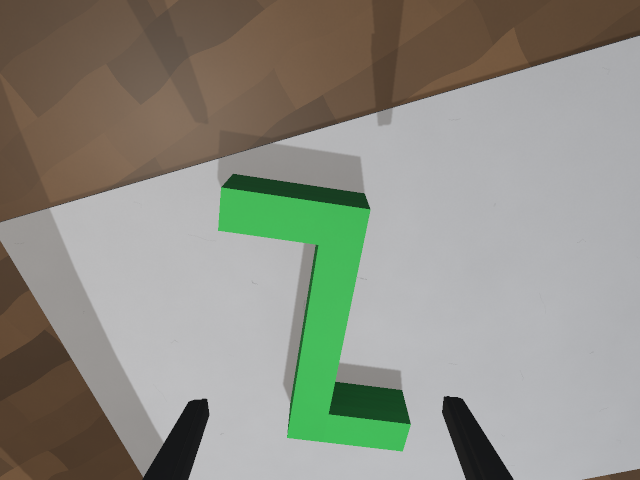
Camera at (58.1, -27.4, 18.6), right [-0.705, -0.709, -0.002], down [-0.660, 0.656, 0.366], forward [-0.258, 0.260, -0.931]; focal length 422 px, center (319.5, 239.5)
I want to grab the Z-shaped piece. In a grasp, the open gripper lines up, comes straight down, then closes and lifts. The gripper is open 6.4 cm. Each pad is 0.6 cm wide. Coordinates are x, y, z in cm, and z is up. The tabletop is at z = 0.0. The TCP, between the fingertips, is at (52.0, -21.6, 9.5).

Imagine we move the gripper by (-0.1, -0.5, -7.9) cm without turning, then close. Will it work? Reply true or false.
true

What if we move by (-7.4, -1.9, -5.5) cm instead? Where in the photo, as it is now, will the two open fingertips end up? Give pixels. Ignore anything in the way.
(403, 384) and (553, 382)

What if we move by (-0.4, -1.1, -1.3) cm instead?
(255, 361) and (470, 359)

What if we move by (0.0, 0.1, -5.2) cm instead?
(239, 310) and (404, 308)
